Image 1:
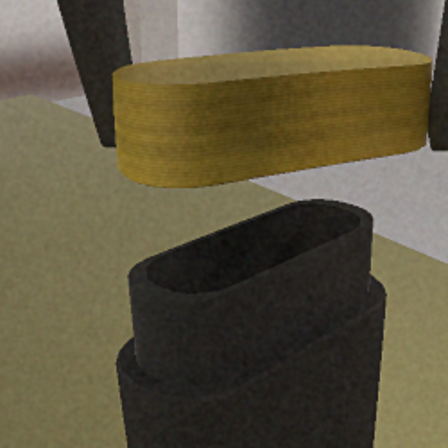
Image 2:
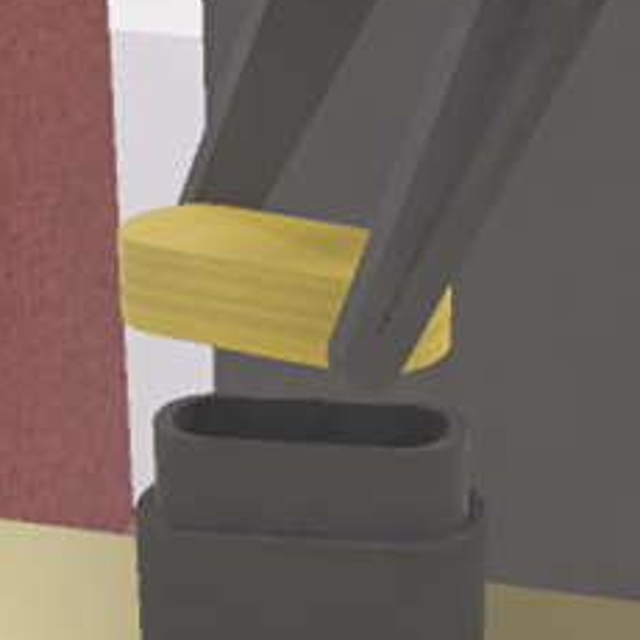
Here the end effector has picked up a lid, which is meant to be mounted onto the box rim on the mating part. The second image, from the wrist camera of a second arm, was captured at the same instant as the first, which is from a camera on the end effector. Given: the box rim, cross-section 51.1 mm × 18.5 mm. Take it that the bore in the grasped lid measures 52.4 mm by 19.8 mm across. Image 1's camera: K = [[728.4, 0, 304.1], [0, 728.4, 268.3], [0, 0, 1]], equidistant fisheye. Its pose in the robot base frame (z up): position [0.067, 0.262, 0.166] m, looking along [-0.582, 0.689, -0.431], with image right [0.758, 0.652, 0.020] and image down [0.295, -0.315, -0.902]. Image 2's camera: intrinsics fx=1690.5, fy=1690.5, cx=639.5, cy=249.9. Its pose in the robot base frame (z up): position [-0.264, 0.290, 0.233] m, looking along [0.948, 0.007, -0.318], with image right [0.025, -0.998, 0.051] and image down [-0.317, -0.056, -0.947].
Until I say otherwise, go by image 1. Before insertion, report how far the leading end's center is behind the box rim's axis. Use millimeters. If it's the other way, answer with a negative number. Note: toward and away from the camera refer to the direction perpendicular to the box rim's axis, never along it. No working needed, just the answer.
2.7

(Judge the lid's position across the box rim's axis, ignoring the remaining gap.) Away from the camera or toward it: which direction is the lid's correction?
Toward the camera.

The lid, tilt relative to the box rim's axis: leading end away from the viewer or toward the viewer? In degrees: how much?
0°

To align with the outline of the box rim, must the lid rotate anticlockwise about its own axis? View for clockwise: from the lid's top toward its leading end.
yes

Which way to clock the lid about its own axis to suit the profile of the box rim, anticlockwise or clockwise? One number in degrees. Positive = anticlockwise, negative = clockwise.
18

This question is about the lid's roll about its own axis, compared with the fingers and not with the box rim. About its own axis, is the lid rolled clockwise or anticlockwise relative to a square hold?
anticlockwise
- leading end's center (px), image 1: (281, 150)
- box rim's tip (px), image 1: (261, 242)
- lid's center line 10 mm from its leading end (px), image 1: (282, 91)
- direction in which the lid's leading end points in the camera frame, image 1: [-0.02, 0.90, 0.43]
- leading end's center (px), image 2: (284, 329)
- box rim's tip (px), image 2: (311, 421)
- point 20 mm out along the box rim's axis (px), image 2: (310, 306)
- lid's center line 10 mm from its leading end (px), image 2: (283, 271)
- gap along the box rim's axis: 15.5 mm
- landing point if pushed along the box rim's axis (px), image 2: (286, 418)
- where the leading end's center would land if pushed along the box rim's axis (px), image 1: (281, 236)
